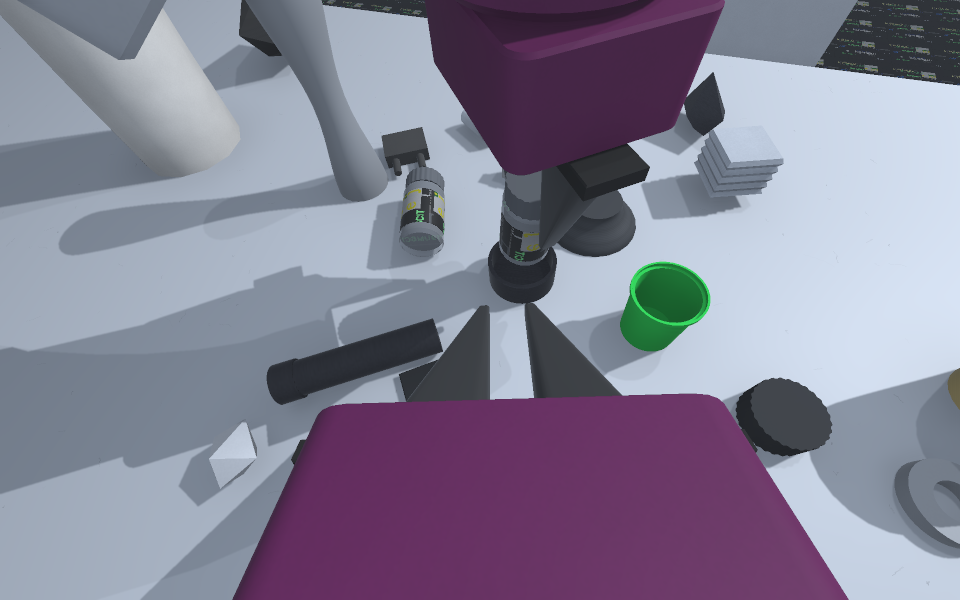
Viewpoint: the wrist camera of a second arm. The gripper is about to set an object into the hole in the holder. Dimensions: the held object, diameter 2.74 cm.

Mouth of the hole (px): (522, 259)
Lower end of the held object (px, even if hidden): (523, 245)
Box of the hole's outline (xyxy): [491, 235, 552, 284]
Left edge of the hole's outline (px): (491, 258)
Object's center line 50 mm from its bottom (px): (534, 186)
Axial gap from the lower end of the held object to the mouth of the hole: 10 mm
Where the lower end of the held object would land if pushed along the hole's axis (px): (523, 256)

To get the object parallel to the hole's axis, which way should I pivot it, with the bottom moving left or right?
Right

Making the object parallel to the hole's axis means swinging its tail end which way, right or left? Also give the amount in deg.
Left, 4 degrees

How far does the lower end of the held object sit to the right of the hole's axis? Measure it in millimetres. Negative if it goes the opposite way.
+1

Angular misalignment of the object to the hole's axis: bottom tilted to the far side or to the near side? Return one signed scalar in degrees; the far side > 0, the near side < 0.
+9

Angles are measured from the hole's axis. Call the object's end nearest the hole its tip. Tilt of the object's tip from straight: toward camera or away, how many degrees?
Away, 9°

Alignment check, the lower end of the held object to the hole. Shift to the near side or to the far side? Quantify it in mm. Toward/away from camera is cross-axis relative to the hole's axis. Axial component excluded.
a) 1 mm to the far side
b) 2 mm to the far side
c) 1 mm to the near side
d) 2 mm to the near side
d

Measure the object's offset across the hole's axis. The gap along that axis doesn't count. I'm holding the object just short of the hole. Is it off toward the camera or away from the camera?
It's off away from the camera.
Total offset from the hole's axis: 2 mm
